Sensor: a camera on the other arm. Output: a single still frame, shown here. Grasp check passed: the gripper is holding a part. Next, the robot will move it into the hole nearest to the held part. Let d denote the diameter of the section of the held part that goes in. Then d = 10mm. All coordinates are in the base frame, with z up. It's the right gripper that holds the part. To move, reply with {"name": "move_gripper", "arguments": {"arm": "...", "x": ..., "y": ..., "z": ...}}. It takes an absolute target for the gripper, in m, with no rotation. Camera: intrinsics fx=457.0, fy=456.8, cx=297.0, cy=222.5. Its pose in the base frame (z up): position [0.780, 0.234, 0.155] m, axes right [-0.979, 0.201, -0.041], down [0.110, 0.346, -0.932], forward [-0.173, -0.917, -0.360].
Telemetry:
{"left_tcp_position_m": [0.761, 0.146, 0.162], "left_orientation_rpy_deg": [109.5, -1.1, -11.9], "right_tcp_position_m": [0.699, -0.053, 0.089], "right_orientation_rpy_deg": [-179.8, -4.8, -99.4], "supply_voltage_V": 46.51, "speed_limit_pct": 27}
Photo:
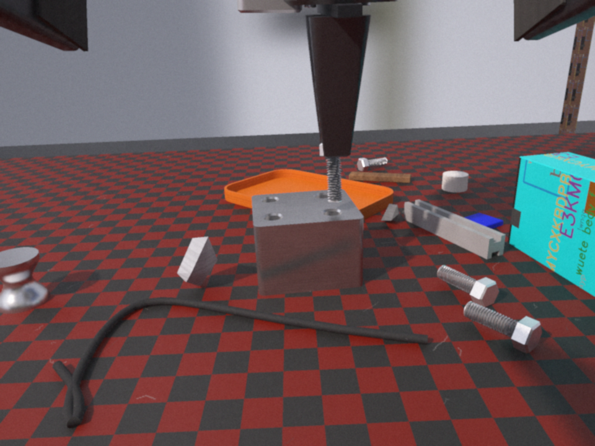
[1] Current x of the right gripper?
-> 0.699
